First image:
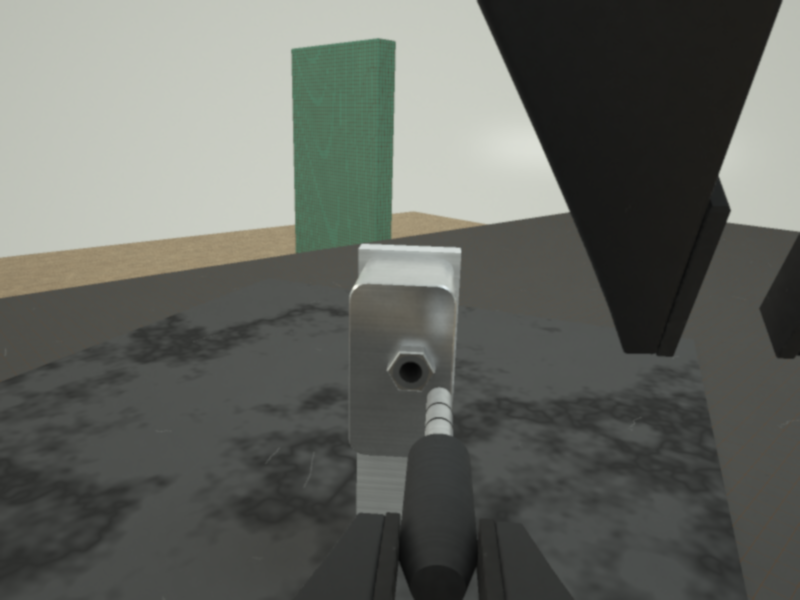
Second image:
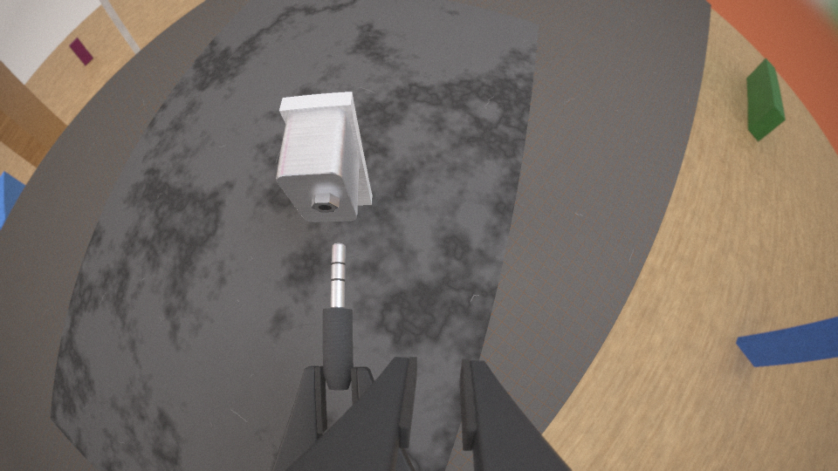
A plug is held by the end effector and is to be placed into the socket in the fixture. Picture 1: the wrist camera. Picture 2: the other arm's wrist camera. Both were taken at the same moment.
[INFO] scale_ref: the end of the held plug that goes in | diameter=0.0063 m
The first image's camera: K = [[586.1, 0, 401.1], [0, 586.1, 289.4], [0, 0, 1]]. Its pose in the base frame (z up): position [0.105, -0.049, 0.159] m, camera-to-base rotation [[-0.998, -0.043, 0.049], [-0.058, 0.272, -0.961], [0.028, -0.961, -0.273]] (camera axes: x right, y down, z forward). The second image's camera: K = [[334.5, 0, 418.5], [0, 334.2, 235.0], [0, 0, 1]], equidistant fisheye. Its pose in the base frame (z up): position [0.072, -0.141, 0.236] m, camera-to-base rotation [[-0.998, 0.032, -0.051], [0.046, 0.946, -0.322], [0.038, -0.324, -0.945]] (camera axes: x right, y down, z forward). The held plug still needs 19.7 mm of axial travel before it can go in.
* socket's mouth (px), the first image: (410, 372)
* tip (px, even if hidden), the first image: (439, 397)
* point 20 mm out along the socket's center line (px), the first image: (406, 403)
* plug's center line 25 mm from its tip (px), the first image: (438, 448)
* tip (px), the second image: (338, 244)
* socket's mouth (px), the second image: (324, 207)
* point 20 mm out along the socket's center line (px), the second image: (322, 246)
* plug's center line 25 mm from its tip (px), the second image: (337, 298)
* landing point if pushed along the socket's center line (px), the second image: (340, 205)
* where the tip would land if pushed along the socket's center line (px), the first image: (439, 367)

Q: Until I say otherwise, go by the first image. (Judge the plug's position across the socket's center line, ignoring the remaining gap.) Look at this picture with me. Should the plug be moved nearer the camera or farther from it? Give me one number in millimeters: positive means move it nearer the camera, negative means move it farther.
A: -2.3 mm

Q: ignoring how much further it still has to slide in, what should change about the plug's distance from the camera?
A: make it farther
